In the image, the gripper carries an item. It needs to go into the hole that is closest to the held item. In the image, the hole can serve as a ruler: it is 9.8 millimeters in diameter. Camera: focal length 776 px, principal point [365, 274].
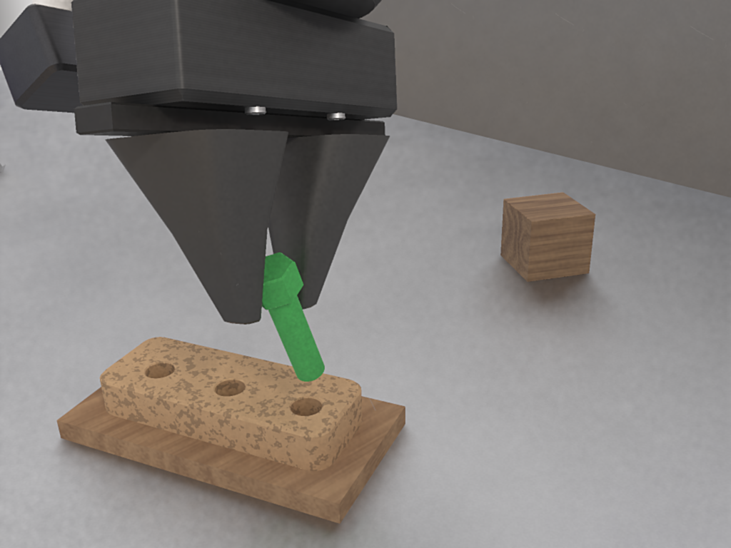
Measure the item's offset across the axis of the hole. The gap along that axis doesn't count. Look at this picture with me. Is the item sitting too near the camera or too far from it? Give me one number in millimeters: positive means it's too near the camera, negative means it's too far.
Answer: +1.9 mm

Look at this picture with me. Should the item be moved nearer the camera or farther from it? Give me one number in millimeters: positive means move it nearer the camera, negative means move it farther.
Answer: -1.9 mm

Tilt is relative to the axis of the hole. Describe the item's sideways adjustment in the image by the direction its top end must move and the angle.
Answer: Right, 13.8°

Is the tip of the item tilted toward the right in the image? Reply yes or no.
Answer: yes

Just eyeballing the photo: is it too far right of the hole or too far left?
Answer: It's too far right.

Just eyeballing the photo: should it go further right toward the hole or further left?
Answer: It should go further left.

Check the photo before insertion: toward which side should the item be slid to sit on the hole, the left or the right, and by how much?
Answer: The left, 2.3 mm

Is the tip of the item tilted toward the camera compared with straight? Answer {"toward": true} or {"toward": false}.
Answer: {"toward": false}

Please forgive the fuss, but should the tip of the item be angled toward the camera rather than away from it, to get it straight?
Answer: Yes
